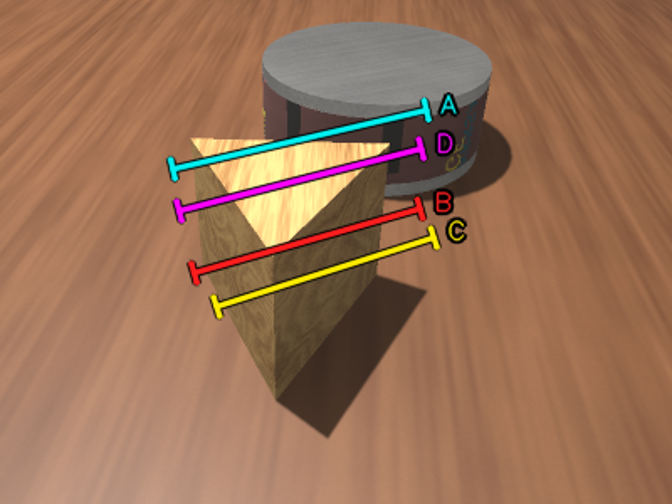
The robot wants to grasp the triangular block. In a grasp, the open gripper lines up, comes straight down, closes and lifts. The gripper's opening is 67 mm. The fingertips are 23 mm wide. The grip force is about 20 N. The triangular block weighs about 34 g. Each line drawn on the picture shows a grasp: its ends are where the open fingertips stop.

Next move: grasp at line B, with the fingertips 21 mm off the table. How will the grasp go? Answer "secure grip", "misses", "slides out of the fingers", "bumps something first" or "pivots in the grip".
secure grip
